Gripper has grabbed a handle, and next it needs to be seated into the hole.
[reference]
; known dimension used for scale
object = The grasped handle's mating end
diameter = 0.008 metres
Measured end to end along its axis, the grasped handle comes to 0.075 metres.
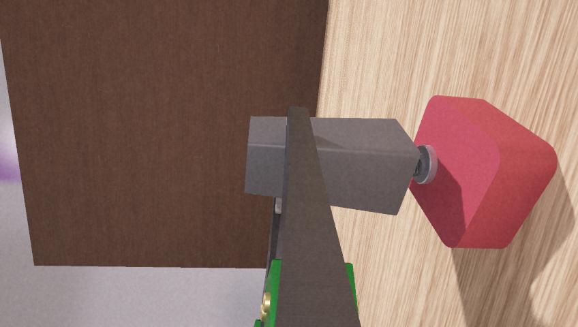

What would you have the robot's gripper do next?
Shift the handle 1.5 mm up in the image and 0.5 mm toward the camera. Then guide it straight in.
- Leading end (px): (418, 167)
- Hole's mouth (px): (419, 164)
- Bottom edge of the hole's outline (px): (419, 174)
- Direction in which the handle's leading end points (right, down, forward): [0.99, 0.08, 0.11]
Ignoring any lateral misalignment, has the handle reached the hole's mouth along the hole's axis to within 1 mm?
Yes
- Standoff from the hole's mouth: 0.3 mm
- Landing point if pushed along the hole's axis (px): (418, 167)
